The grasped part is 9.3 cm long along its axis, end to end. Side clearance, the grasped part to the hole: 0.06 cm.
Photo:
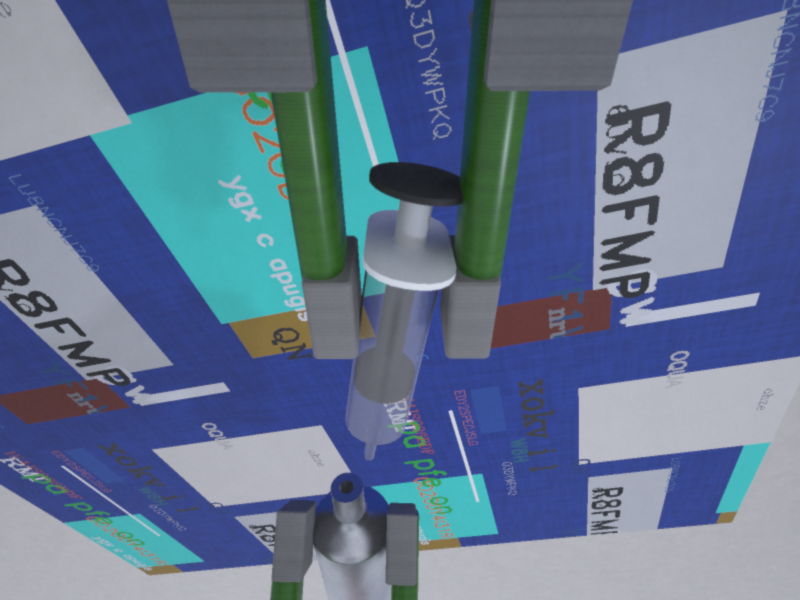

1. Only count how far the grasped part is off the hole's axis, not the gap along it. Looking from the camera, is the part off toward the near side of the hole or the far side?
Near side
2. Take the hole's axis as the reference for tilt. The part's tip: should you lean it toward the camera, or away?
away
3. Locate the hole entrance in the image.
(346, 487)
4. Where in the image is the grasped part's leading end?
(368, 456)
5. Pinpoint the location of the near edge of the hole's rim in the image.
(347, 493)
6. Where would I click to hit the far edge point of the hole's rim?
(346, 480)
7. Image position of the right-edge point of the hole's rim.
(353, 485)
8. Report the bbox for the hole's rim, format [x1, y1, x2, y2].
[339, 480, 353, 493]
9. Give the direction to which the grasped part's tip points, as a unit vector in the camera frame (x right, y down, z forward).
[-0.16, 0.83, 0.54]
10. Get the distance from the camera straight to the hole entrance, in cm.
17.9 cm
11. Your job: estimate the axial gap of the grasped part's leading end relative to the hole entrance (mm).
24
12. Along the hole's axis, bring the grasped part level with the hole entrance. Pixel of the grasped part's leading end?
(372, 495)
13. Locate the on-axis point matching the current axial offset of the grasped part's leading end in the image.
(341, 447)
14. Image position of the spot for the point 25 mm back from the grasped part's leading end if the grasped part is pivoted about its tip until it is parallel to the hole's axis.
(364, 406)
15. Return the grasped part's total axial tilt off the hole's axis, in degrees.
10
